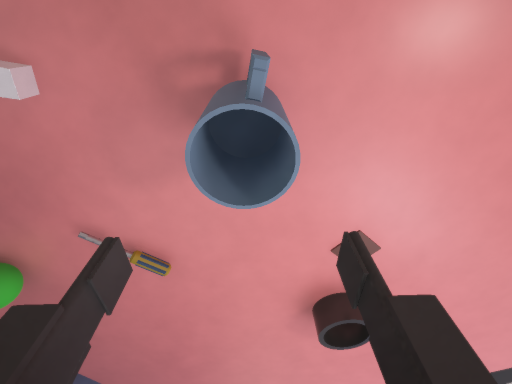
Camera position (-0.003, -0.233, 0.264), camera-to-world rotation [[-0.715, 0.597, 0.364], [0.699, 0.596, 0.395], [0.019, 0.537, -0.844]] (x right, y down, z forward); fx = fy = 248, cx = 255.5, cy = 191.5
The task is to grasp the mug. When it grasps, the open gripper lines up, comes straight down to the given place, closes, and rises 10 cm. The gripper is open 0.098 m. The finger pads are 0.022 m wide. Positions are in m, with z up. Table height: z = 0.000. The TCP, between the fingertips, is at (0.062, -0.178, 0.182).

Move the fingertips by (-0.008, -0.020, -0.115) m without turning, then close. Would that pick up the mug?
No
